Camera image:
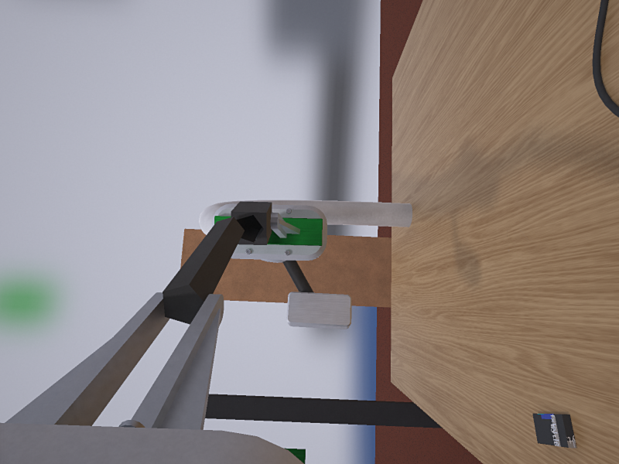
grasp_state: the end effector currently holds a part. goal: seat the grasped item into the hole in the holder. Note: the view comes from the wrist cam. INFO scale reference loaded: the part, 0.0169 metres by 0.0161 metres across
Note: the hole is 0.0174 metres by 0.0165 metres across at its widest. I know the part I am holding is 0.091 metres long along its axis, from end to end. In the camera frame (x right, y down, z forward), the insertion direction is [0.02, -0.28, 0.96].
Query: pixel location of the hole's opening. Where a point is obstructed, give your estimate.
(249, 228)
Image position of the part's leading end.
(229, 230)
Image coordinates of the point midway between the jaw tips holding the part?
(192, 301)
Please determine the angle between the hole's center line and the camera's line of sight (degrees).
18°
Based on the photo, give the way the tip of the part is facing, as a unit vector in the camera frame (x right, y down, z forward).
[0.00, -0.31, 0.95]
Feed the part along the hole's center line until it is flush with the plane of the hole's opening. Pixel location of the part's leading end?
(231, 227)
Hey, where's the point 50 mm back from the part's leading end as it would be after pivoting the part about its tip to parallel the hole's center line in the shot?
(207, 259)
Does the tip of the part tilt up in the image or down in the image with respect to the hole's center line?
Up
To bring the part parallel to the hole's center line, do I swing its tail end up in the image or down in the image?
Up
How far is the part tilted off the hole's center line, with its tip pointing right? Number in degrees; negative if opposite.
-1
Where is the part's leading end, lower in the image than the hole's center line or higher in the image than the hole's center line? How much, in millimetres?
Higher, 0.8 mm
